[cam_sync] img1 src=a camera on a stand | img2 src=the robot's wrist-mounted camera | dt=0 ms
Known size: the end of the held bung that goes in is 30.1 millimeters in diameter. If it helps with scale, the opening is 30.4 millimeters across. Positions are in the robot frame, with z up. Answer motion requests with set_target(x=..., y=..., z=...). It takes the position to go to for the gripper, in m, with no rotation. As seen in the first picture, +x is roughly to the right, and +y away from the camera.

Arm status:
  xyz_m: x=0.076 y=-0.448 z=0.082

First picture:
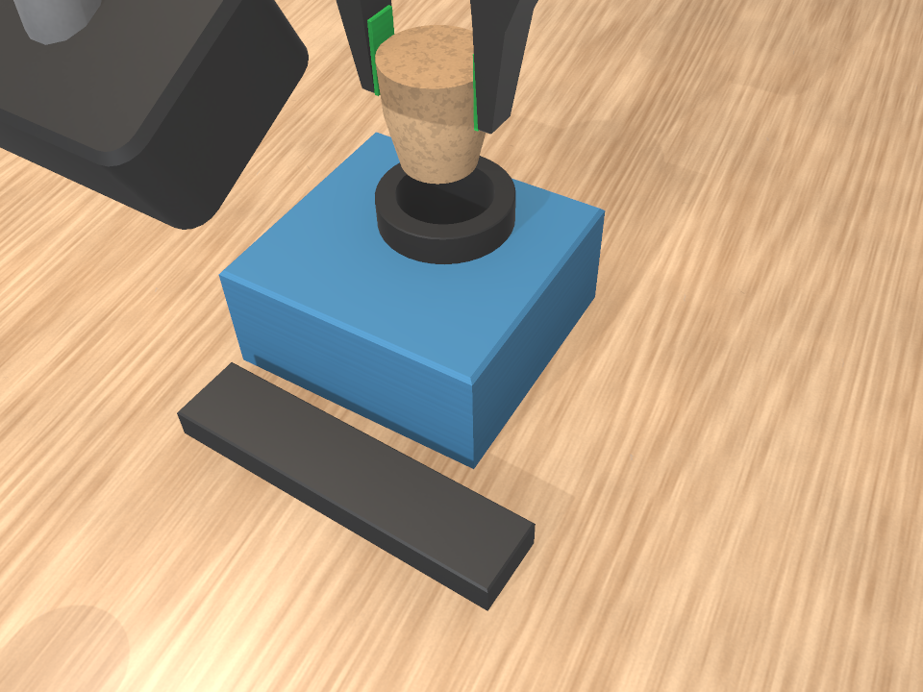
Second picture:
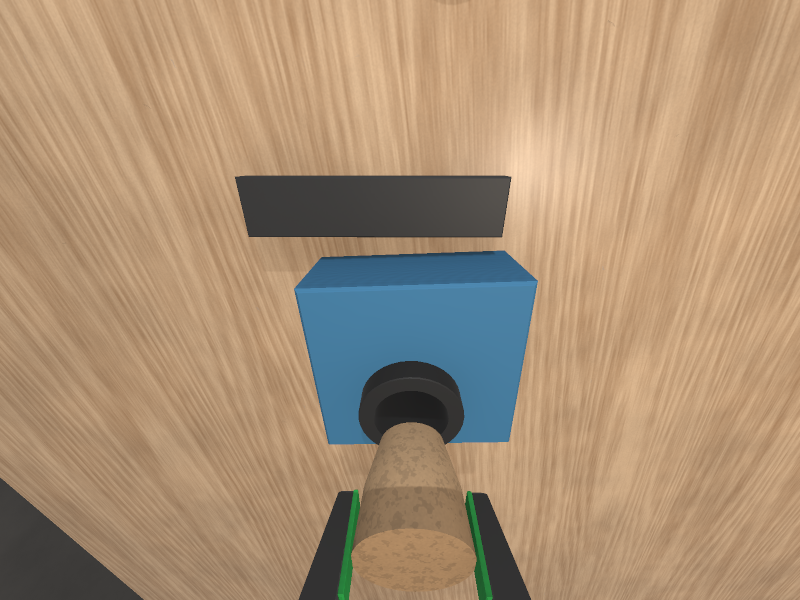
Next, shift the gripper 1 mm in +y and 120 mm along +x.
set_target(x=0.196, y=-0.447, z=0.082)
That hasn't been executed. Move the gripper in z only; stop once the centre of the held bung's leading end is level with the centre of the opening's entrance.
set_target(x=0.076, y=-0.448, z=0.069)
